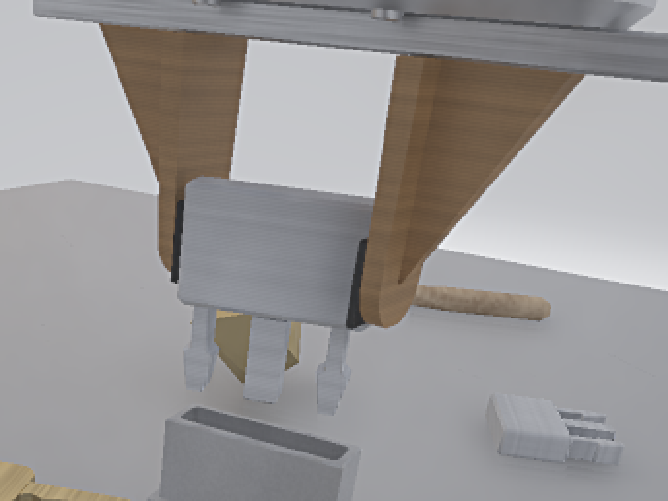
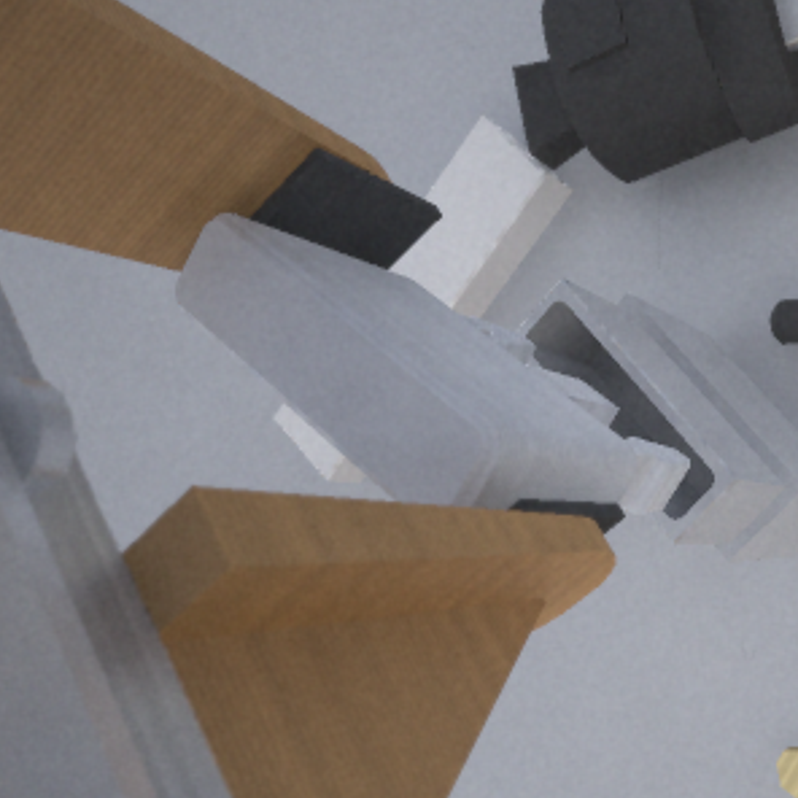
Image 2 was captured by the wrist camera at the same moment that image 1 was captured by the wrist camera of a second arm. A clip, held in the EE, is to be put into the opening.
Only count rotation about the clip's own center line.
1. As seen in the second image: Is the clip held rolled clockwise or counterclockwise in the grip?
Counterclockwise

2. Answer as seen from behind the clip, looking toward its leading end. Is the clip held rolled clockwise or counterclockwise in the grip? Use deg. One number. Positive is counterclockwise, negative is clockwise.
20

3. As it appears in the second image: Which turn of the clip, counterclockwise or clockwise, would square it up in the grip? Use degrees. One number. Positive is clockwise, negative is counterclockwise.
20

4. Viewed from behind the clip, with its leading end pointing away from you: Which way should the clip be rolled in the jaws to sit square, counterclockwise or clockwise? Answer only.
Clockwise
